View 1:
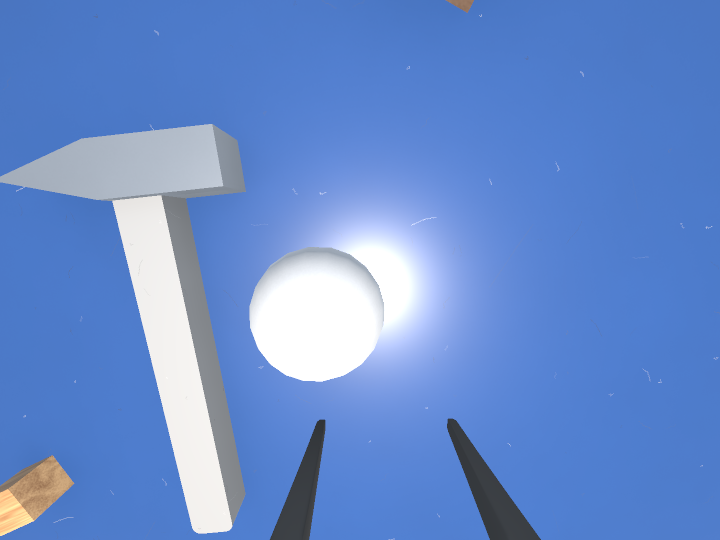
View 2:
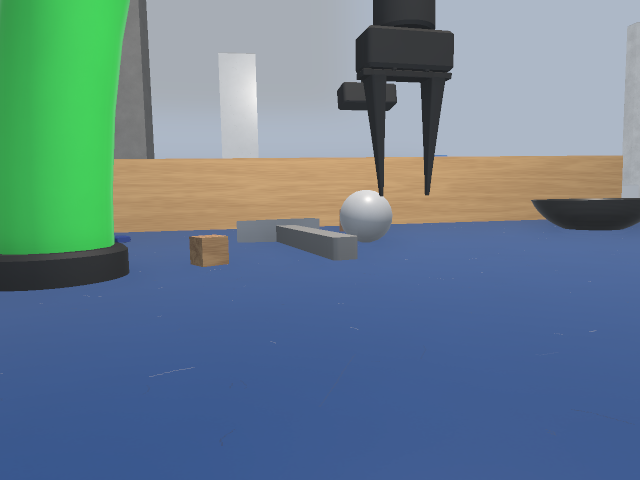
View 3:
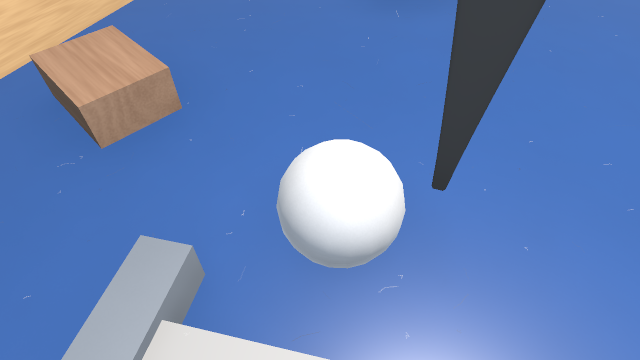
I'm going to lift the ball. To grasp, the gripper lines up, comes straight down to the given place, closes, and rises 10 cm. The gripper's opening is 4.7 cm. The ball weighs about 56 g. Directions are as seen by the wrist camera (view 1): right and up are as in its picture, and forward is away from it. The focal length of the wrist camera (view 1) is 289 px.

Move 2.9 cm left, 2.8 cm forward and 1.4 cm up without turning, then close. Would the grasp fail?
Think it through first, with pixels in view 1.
Open fingertips: (273, 363) and (370, 363)
Their height above the table: 1.9 cm
Way in: clear.
The fingers overlap it by 1.9 cm from their tips.
They only catch its edge, so the first finger pushes it aside.
Answer: Yes.

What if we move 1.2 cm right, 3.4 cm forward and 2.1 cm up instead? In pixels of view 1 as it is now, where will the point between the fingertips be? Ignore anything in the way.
(405, 345)

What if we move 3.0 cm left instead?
(308, 424)

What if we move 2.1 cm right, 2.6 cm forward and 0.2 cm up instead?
(425, 391)

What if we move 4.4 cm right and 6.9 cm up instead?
(499, 245)

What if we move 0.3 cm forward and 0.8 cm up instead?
(385, 400)

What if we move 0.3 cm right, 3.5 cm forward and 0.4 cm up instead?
(386, 380)

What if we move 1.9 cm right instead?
(434, 424)
